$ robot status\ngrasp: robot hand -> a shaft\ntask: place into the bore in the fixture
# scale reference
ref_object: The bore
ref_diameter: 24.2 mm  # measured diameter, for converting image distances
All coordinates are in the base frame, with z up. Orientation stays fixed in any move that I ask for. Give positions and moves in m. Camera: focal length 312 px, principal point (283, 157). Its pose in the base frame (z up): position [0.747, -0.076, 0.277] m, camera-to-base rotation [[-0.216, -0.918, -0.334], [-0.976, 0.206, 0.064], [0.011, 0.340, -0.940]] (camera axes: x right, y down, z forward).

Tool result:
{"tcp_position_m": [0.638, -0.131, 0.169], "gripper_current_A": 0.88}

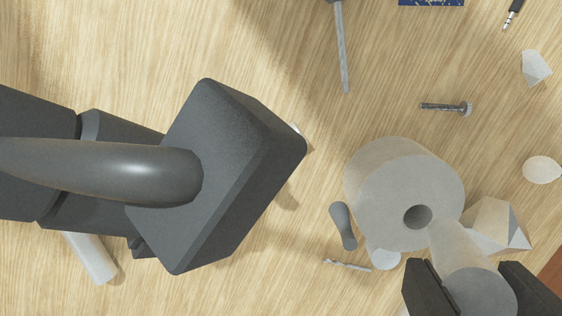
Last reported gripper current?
0.88 A

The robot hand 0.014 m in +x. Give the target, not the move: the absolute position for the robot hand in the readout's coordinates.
[0.652, -0.131, 0.169]
